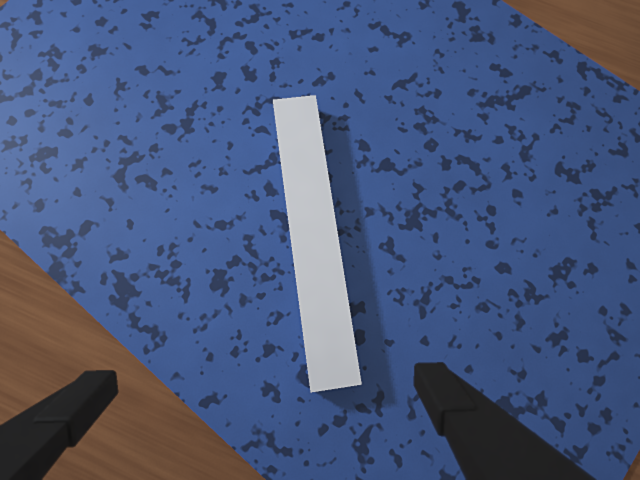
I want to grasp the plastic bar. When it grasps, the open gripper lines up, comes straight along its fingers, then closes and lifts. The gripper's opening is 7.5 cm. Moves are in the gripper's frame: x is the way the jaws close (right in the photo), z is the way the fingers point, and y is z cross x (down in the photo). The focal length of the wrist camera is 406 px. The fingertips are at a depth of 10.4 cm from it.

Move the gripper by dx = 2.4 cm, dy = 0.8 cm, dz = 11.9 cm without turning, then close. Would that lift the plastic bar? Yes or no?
Yes

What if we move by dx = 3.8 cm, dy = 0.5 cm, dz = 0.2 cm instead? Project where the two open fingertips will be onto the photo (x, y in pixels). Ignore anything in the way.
(269, 392) and (549, 385)

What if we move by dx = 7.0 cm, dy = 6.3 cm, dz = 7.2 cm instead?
(355, 421) and (515, 416)

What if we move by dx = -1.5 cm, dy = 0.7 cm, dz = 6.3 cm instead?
(153, 316) and (337, 313)

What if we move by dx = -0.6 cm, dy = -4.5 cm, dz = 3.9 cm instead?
(140, 192) and (370, 190)
